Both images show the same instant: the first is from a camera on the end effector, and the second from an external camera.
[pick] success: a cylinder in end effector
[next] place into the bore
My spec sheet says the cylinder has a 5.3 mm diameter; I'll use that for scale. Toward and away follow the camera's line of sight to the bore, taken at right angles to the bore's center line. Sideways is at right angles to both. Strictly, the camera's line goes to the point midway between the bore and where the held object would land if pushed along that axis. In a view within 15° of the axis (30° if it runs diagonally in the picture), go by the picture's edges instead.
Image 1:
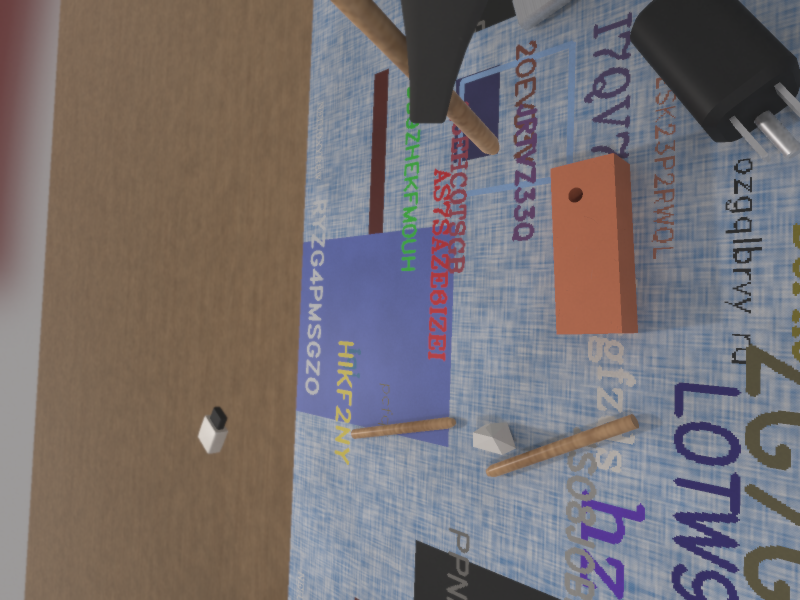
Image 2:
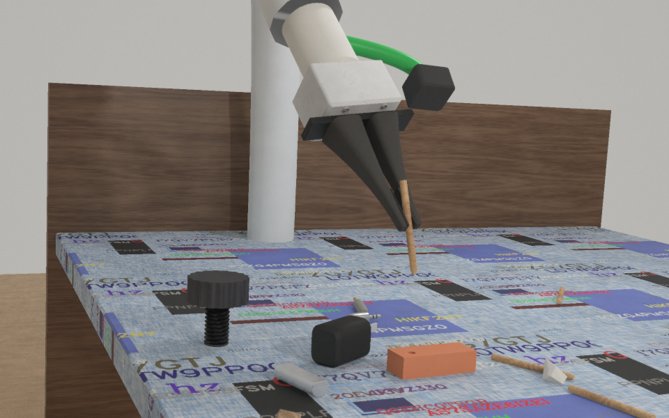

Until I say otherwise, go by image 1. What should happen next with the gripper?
Tilt the cylinder's back end 11° down in the image and 4° away from the camera, pivoting on its tip. Shift the cylinder 0.2 cm down in the image and 0.1 cm away from the camera. Then guide it straight in.
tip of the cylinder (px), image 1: (494, 149)
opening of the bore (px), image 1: (575, 195)
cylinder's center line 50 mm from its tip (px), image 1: (396, 47)
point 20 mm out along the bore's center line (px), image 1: (550, 183)
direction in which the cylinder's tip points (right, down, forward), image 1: [0.54, 0.18, 0.82]
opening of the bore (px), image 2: (411, 352)
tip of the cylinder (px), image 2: (414, 273)
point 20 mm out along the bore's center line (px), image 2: (413, 325)
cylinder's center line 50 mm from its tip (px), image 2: (406, 205)
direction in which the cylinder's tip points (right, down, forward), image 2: [0.12, 0.99, 0.04]
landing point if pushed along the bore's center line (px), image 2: (409, 352)
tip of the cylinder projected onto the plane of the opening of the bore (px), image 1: (580, 191)
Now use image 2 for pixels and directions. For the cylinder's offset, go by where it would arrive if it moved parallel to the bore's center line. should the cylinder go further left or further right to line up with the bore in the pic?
further right
